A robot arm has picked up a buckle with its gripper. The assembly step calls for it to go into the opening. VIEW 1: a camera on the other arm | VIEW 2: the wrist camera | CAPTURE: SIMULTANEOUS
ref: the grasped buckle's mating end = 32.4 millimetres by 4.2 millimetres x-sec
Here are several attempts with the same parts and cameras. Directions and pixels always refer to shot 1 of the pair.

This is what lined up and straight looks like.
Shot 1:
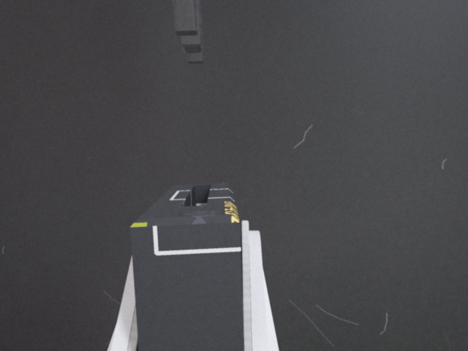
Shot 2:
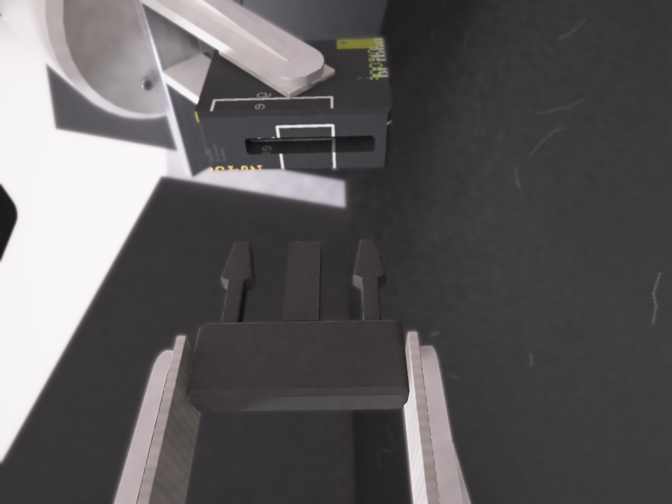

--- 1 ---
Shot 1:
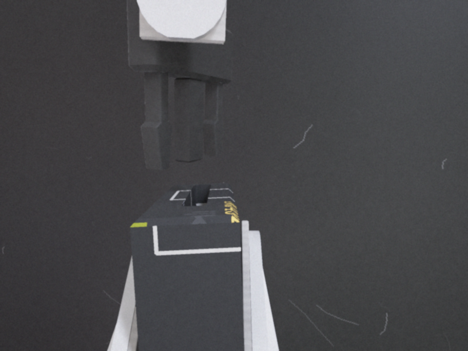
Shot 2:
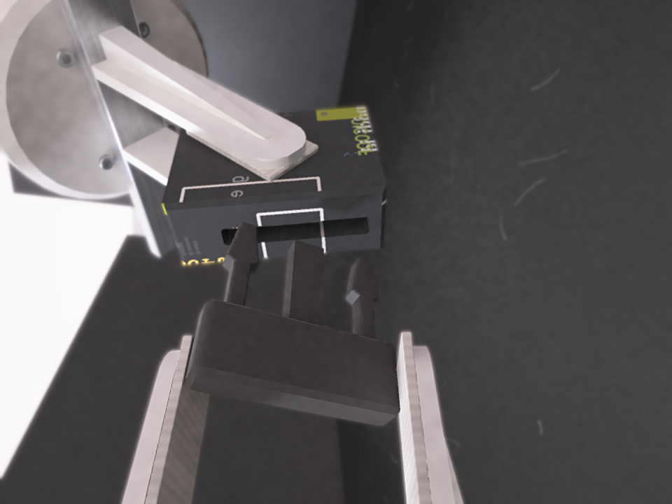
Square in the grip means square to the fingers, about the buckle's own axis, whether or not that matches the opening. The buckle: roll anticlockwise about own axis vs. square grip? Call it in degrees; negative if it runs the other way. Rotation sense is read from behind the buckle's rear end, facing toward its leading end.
-26

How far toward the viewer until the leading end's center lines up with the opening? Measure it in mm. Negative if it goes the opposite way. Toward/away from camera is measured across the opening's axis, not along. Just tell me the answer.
2

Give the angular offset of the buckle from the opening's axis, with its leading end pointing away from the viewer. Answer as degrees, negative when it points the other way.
5

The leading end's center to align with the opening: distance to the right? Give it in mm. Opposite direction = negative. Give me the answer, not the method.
2

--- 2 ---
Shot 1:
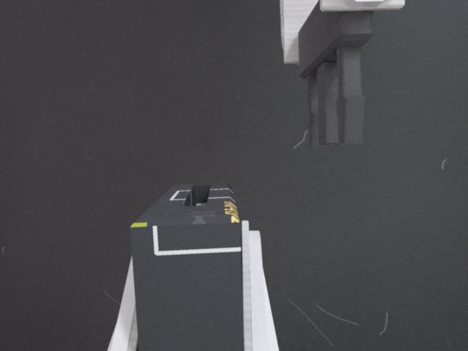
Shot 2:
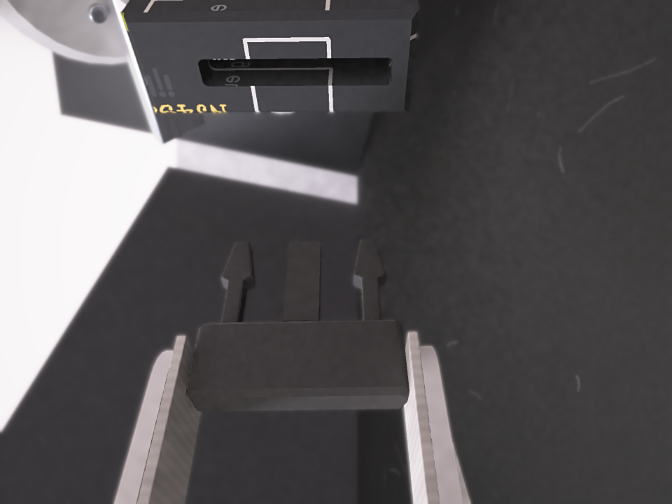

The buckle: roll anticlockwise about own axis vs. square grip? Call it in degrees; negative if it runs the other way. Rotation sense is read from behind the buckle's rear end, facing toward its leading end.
0

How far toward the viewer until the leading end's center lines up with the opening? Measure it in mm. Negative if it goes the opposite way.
4

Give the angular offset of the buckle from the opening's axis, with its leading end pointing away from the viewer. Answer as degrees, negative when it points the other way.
-2

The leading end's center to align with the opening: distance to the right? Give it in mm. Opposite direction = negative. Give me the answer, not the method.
-33

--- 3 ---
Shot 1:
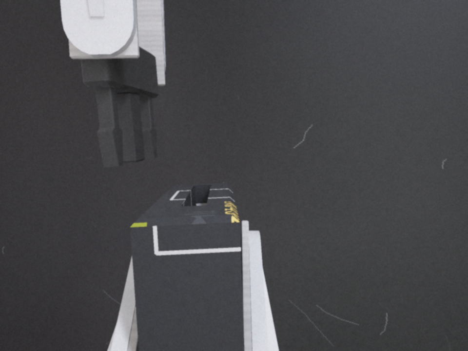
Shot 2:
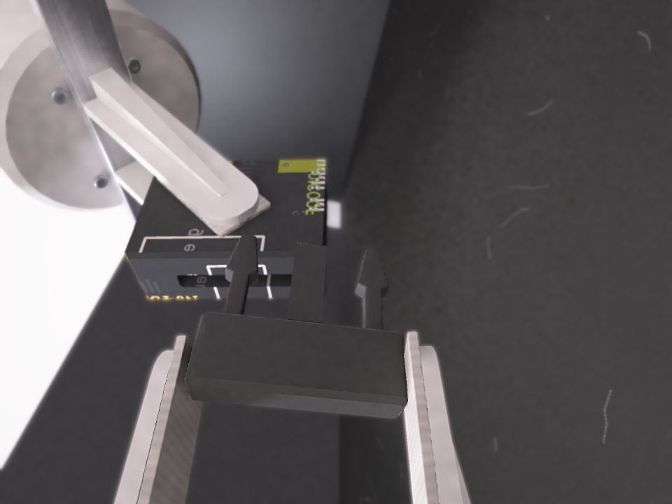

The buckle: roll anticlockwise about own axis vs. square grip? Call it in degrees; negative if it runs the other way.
-10

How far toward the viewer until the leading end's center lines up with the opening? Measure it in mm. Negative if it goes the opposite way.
22

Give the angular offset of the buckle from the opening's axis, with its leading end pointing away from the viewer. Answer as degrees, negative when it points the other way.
1

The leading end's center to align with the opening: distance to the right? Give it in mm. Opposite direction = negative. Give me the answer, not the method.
17
